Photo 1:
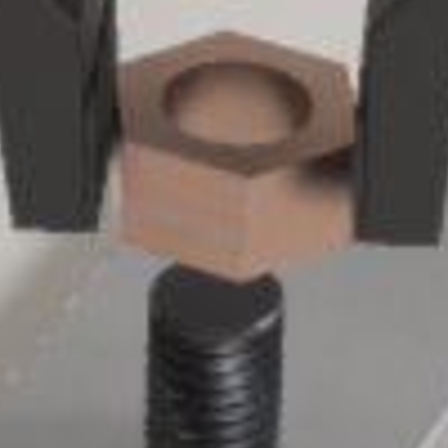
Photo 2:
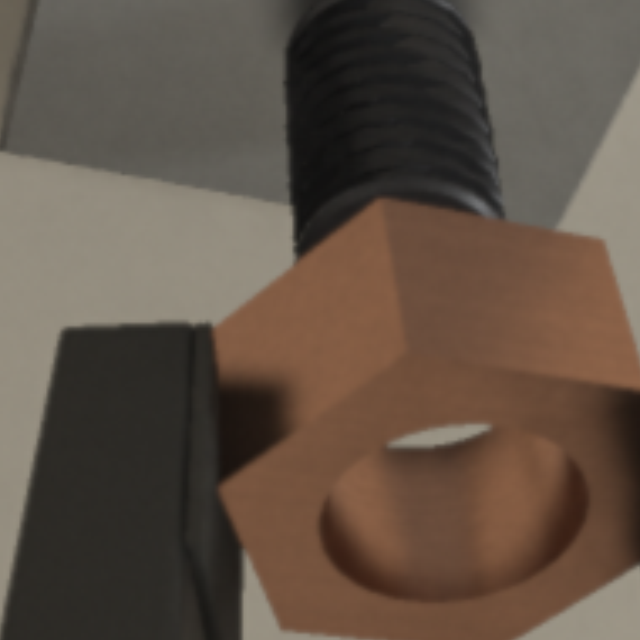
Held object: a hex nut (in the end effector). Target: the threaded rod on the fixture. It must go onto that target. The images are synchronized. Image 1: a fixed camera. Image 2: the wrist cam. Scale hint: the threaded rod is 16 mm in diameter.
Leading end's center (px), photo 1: (227, 205)
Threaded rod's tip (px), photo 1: (216, 292)
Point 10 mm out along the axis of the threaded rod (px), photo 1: (219, 221)
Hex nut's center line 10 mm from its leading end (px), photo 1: (234, 129)
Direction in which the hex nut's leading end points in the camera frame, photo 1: [0.00, 0.75, 0.66]
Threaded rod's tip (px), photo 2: (403, 266)
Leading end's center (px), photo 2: (427, 361)
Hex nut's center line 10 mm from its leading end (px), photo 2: (447, 474)
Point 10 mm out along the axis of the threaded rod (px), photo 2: (414, 370)
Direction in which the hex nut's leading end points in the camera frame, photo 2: [-0.07, -0.71, 0.70]
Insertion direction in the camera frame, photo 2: [-0.03, -0.74, 0.67]
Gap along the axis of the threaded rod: 10.9 mm
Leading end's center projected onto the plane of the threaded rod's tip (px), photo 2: (414, 247)
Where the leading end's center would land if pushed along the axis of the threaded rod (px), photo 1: (225, 283)
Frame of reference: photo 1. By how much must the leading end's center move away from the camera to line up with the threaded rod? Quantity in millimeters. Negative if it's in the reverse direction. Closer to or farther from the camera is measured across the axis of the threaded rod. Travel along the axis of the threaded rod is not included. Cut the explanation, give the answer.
-1.7
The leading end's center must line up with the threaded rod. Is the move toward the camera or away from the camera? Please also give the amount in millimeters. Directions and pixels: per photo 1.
Toward, 1.7 mm
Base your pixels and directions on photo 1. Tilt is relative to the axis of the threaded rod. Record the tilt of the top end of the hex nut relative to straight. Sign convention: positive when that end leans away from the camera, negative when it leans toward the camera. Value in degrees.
2°
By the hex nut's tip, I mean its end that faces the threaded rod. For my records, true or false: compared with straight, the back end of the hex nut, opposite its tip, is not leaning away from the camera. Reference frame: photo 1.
False
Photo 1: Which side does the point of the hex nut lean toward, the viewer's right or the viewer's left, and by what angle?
The viewer's left, 3°
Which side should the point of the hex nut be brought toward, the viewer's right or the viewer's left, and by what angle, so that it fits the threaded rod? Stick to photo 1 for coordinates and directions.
The viewer's right, 3°
